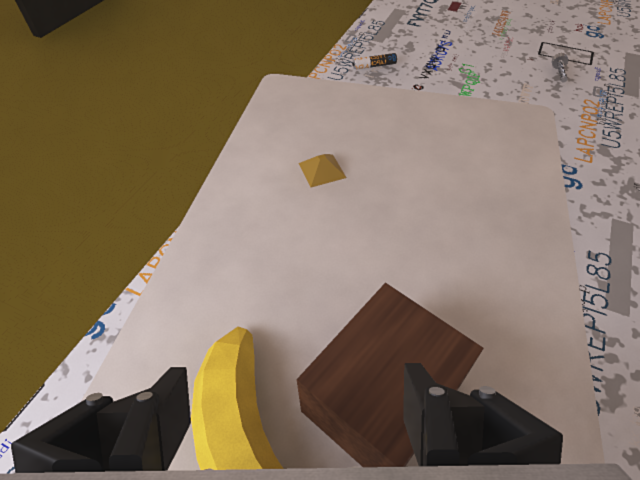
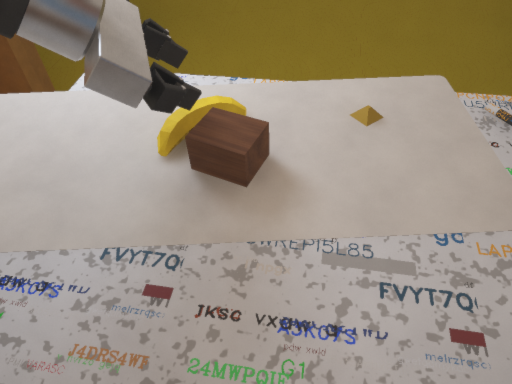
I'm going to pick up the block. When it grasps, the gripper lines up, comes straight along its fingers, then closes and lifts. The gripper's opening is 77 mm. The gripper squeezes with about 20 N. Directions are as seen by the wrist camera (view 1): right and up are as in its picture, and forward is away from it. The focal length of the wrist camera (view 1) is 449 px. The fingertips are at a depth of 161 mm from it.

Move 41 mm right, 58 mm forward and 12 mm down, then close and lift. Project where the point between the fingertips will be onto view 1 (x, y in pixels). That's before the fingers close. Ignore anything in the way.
(386, 378)

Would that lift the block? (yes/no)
no
